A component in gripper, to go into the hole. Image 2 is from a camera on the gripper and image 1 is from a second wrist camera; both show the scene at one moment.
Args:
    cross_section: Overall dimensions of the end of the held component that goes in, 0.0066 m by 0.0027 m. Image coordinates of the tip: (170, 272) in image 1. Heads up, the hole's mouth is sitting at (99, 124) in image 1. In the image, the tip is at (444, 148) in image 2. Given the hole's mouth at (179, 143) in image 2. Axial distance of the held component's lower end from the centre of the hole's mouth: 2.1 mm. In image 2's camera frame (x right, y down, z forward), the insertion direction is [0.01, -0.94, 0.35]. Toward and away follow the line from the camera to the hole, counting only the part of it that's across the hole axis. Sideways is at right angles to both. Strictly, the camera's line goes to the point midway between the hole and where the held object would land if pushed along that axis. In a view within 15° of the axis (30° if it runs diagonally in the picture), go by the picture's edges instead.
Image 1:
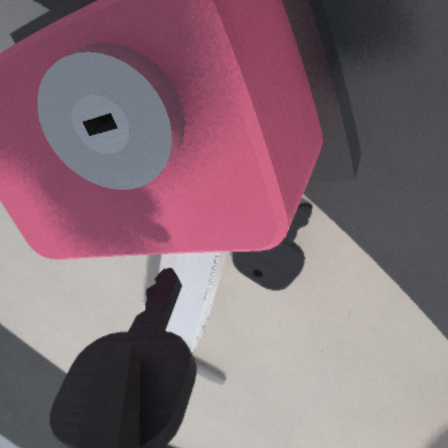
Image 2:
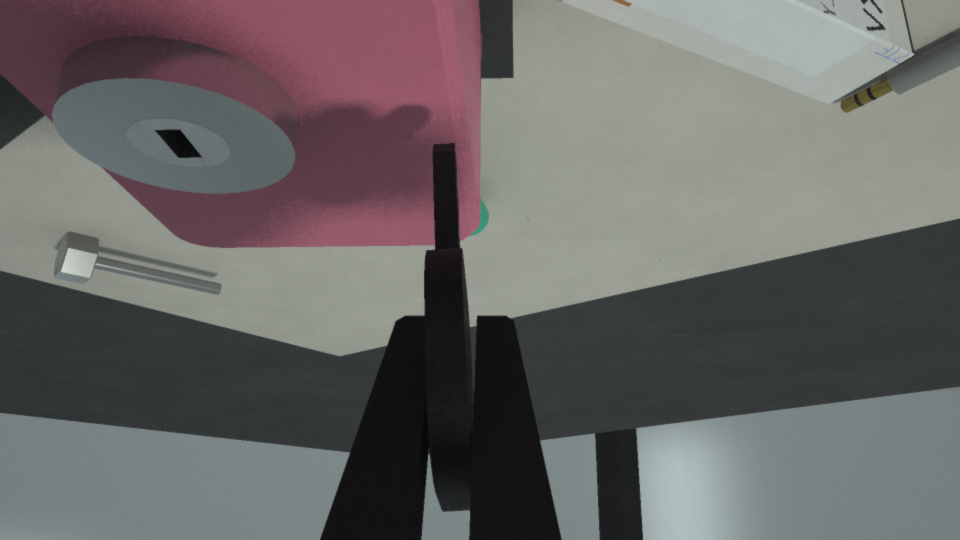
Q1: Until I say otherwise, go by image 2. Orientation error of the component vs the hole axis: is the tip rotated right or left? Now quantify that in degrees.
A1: 1 degree left
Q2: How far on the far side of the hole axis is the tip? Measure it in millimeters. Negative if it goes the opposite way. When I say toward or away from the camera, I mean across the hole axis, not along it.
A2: -11.5
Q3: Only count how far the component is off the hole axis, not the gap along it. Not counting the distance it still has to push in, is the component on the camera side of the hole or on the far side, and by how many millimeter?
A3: On the camera side, 11.5 mm.
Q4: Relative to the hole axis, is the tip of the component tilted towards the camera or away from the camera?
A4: Away
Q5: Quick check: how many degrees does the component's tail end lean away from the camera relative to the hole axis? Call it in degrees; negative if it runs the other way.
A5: -9
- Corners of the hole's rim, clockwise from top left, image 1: (82, 121), (110, 112), (118, 128), (89, 136)
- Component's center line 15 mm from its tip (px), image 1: (148, 324)
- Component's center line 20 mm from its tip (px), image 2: (449, 291)
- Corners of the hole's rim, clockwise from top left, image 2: (154, 129), (180, 129), (202, 157), (178, 157)
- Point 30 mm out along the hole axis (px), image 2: (142, 371)
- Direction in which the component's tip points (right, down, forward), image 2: [-0.05, -0.88, 0.48]
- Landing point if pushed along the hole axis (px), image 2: (445, 133)
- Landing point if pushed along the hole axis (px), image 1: (174, 266)
